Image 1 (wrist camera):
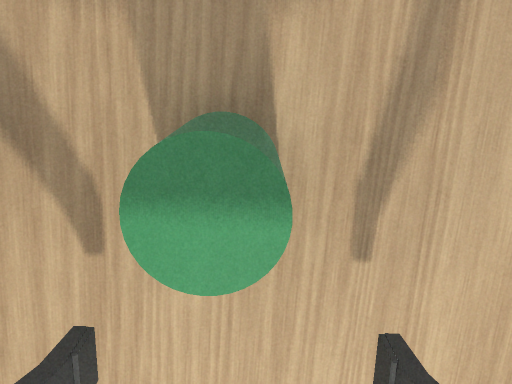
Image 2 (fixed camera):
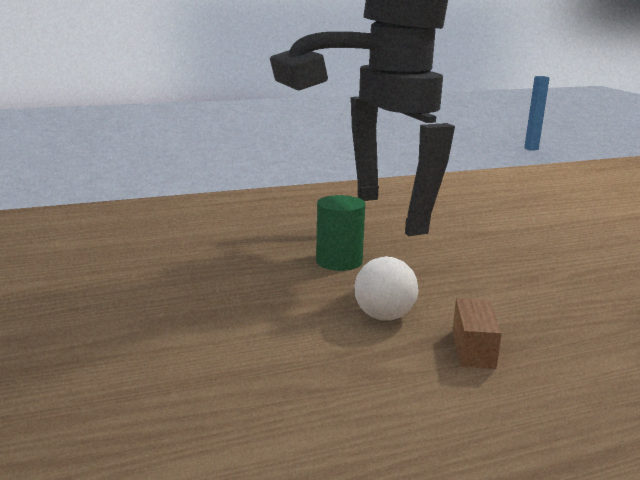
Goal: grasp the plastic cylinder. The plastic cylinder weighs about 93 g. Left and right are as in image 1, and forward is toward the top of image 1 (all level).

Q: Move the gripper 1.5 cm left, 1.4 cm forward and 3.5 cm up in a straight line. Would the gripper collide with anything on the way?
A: No.
